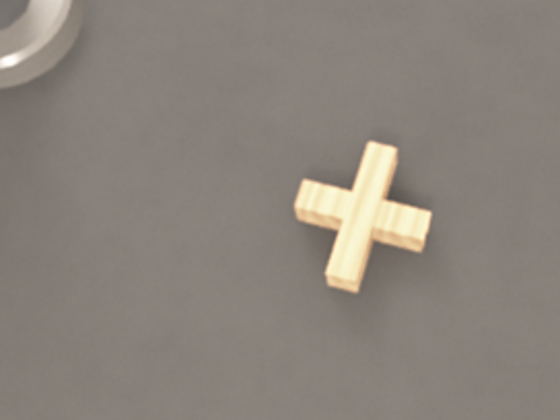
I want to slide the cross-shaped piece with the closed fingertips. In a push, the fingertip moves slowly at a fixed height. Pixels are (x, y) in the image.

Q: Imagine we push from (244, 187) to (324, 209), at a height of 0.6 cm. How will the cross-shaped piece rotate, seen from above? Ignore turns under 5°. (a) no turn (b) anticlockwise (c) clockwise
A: a
